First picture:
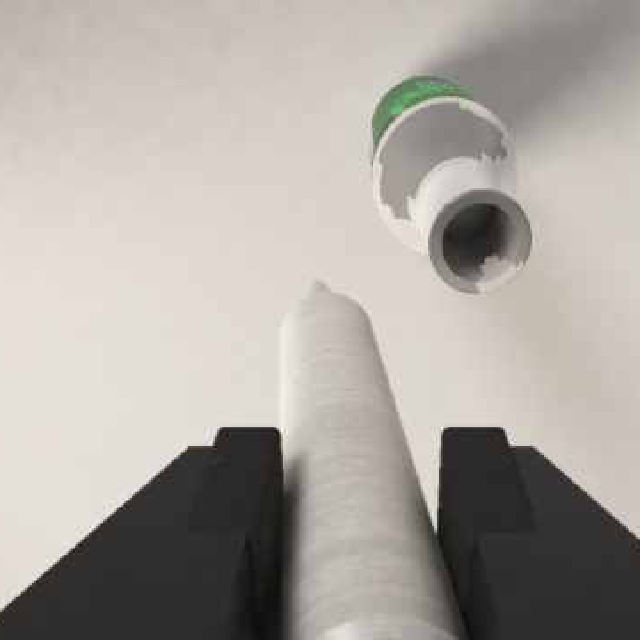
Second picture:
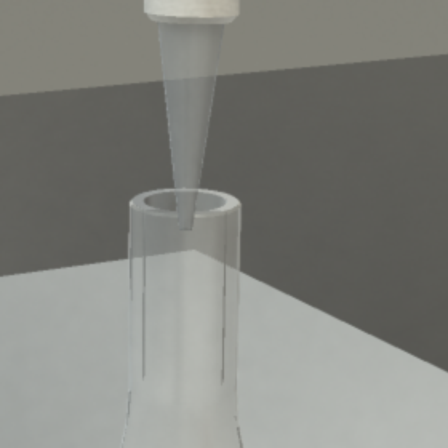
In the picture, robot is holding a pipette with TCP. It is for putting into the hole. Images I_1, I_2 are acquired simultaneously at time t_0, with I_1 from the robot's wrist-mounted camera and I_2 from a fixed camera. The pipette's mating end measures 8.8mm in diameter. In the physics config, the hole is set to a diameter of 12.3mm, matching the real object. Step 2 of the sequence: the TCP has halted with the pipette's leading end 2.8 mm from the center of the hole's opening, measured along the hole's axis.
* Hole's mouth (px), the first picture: (480,243)
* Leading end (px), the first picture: (318,285)
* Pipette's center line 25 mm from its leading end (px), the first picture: (325,330)
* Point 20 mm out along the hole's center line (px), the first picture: (496,273)
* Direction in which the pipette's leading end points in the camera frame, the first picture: [-0.08, -0.47, 0.88]
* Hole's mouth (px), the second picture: (185,201)
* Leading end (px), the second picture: (185,229)
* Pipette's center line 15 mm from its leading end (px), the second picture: (188,117)
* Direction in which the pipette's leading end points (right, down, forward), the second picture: [-0.03, 0.97, 0.25]
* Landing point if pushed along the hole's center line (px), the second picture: (185,249)
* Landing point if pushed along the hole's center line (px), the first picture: (319,280)

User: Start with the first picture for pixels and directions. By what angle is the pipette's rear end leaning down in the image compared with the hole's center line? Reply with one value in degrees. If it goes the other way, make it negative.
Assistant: 0

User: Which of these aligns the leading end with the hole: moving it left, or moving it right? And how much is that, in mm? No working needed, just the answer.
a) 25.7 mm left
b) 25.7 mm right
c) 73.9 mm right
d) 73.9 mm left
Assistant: b

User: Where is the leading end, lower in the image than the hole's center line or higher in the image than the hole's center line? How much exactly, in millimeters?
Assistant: 5.9 mm lower

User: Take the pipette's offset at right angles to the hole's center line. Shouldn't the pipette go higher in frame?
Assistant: Yes

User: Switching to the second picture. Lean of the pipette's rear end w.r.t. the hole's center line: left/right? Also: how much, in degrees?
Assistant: 1° right
